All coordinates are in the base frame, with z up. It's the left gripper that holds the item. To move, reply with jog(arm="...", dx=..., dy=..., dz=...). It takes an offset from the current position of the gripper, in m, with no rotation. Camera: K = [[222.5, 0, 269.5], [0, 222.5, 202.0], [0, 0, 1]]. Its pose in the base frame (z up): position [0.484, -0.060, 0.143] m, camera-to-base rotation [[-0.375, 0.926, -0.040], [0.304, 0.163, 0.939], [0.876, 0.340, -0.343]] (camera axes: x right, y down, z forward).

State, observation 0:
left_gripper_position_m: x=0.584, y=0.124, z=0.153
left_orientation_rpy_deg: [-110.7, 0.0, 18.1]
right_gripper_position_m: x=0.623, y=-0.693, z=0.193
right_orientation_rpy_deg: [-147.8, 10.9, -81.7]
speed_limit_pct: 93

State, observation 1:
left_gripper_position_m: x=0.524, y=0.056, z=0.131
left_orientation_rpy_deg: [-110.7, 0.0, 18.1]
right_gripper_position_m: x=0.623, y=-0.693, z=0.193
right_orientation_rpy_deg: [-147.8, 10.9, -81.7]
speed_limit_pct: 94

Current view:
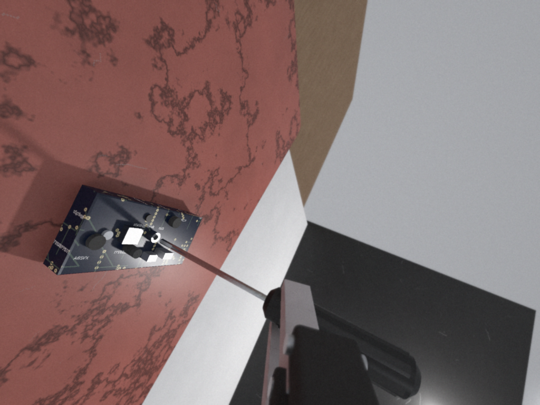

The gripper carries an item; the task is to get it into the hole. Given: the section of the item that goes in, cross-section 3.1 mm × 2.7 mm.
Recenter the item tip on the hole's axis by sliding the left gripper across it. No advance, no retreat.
jog(arm="left", dx=-0.001, dy=-0.003, dz=0.000)

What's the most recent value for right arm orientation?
[-147.8, 10.9, -81.7]

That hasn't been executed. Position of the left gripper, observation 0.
x=0.584, y=0.124, z=0.153
